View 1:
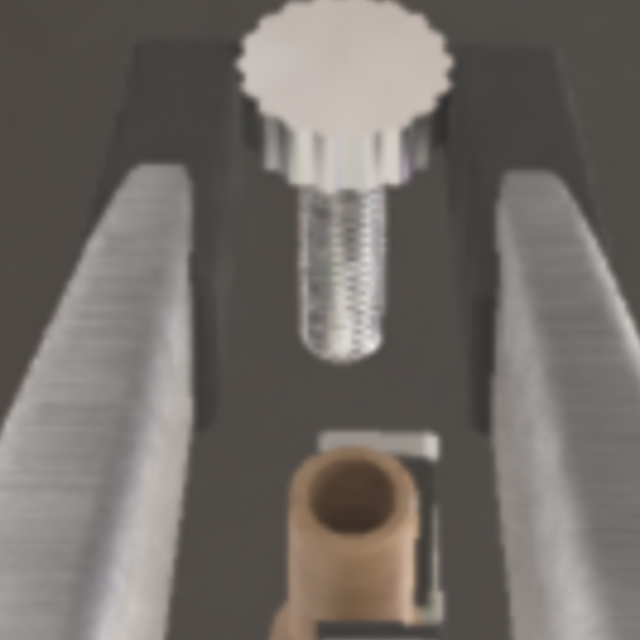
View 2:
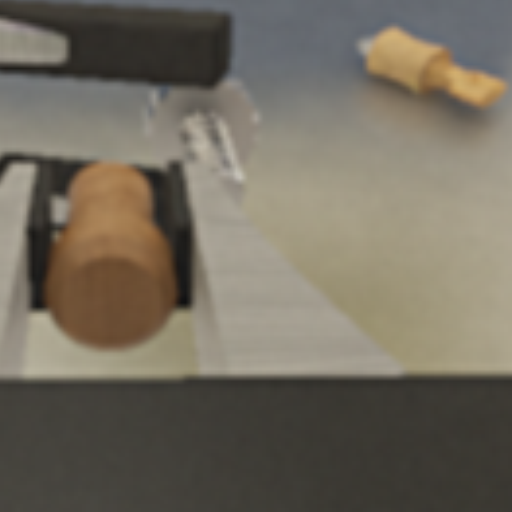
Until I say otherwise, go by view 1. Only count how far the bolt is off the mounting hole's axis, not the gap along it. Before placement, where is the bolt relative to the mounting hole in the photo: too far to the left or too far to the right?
It's too far to the left.
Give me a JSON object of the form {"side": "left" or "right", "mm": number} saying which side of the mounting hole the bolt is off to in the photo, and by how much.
{"side": "left", "mm": 1.0}
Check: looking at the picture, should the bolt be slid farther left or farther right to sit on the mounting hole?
Farther right
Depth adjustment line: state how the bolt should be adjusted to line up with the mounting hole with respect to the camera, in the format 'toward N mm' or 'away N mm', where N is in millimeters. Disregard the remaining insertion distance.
toward 12.0 mm
